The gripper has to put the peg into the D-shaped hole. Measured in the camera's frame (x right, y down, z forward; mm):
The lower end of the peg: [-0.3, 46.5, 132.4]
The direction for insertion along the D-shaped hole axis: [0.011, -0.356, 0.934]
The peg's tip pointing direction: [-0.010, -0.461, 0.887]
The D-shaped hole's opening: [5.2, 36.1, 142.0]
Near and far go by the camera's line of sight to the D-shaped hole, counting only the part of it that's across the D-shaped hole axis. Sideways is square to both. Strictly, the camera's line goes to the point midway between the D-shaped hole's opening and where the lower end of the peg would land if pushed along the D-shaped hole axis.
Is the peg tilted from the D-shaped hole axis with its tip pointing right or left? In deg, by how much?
1 degree left
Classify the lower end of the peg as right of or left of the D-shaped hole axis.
left
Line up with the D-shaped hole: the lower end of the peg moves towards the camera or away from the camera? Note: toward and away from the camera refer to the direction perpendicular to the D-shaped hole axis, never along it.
towards
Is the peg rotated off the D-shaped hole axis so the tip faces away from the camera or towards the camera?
towards
